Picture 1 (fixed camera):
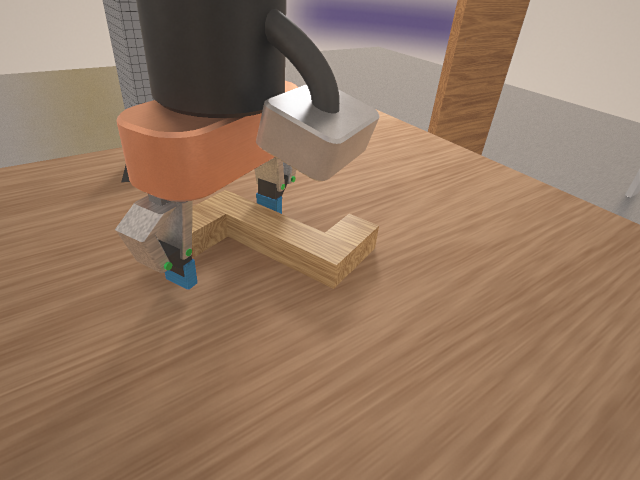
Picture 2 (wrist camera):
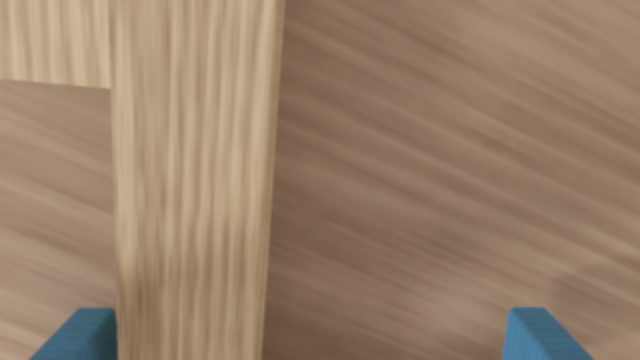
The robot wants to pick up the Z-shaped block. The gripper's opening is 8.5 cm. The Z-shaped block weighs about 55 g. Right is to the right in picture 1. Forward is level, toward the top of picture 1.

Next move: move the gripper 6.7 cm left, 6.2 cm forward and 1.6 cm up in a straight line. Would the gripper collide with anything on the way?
No
